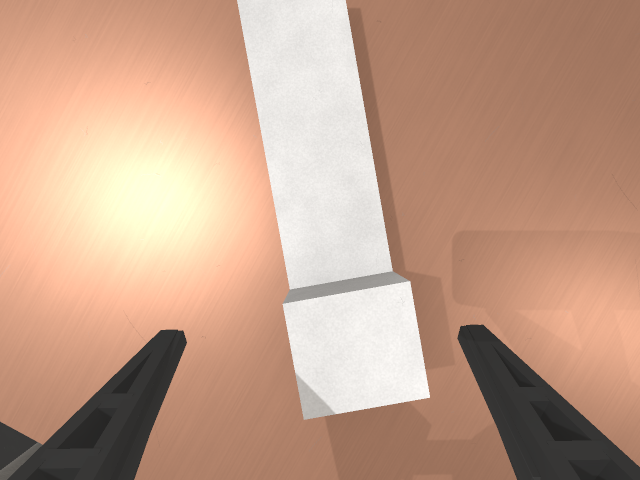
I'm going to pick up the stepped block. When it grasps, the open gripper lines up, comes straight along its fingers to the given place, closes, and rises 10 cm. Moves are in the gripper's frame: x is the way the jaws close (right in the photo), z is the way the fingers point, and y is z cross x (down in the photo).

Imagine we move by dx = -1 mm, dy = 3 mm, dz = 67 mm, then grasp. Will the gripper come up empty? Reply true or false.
false

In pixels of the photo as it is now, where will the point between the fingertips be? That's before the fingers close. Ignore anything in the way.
[317, 223]

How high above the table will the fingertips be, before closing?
7 mm
